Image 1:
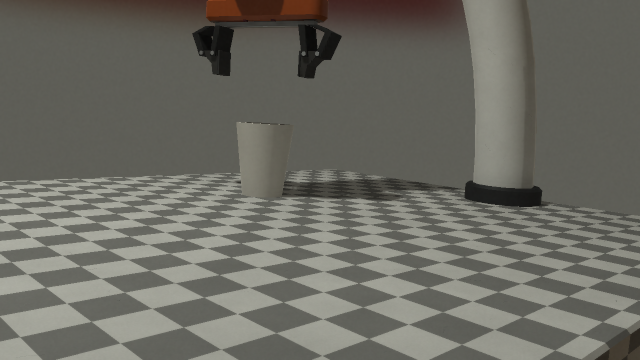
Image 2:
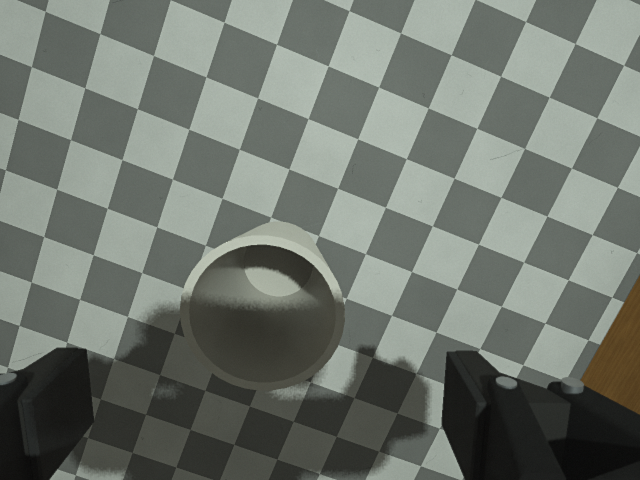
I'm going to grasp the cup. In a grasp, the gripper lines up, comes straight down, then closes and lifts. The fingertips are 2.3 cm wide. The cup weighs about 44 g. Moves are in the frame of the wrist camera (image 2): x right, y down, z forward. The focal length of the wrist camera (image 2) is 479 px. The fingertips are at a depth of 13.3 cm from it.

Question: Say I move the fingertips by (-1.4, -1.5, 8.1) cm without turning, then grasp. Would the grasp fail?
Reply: No.

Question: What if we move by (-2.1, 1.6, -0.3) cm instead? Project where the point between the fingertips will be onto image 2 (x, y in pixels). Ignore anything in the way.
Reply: (190, 448)
